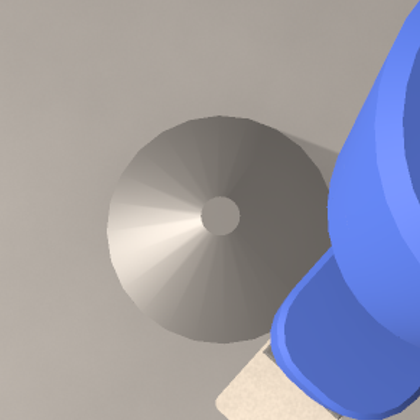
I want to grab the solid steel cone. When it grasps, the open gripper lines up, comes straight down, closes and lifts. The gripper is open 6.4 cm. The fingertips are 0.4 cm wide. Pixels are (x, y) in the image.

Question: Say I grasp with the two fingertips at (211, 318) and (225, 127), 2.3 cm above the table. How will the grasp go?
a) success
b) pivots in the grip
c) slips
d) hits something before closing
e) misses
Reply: c
